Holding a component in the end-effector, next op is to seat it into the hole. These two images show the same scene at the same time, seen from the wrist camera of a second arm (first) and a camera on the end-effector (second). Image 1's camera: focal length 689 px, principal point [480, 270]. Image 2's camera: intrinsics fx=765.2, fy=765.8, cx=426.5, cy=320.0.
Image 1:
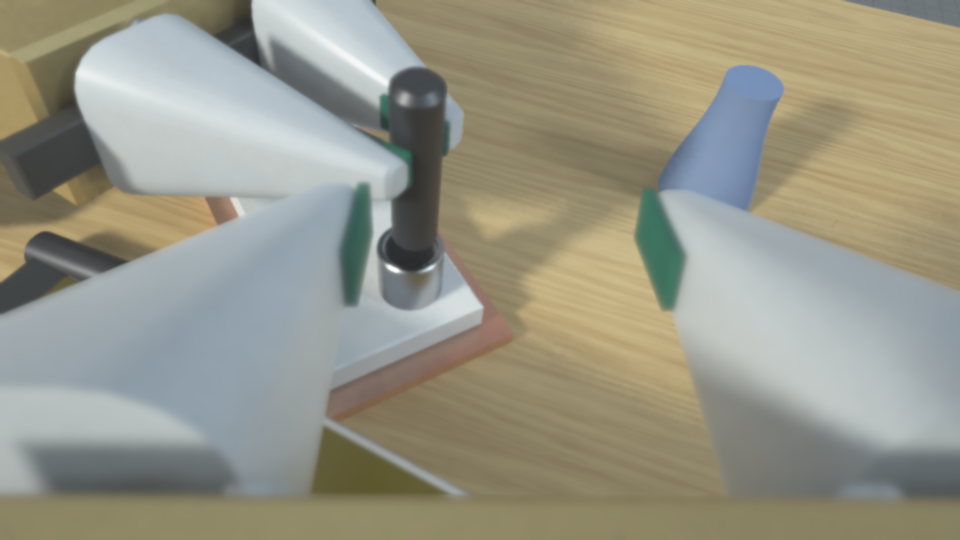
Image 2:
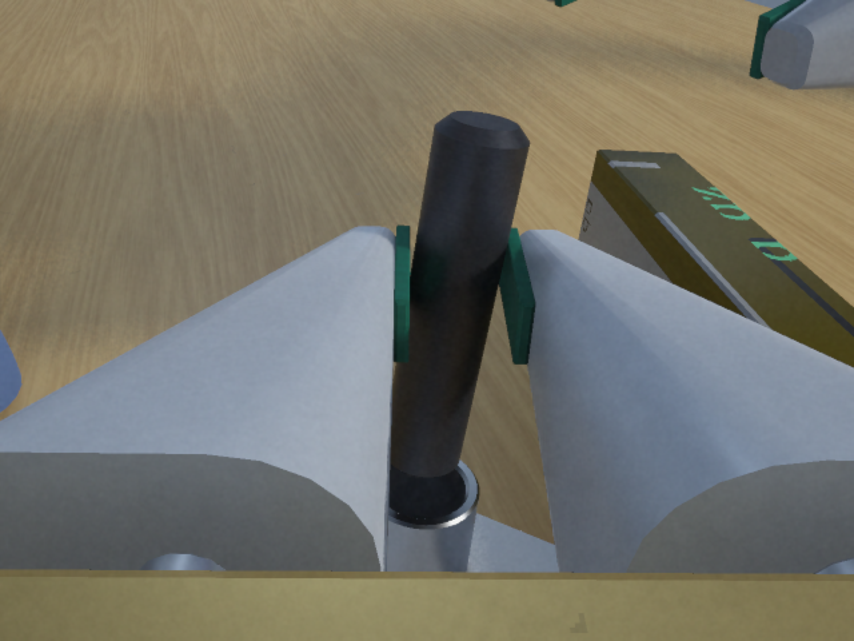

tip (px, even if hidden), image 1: [414, 235]
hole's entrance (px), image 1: [410, 246]
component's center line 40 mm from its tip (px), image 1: [417, 110]
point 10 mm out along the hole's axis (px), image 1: [410, 218]
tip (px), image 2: [419, 460]
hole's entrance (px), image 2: [421, 483]
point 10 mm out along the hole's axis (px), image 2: [428, 427]
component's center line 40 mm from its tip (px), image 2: [472, 184]
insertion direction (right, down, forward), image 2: [-0.09, 0.85, 0.52]
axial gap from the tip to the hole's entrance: 0.37 cm
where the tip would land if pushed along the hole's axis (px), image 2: [417, 480]
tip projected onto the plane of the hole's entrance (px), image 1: [414, 246]
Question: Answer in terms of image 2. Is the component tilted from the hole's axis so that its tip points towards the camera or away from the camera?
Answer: towards
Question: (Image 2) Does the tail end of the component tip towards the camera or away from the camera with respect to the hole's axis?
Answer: away
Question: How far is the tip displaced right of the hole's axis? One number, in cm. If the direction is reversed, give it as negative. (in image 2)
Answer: -0.07
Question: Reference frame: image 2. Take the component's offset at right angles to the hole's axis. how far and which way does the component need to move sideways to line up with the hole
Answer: 0.7 mm right
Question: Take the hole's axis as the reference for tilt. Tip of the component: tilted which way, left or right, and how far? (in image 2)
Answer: 4° to the left
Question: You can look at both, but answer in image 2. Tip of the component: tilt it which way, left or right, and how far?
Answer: 4° to the right
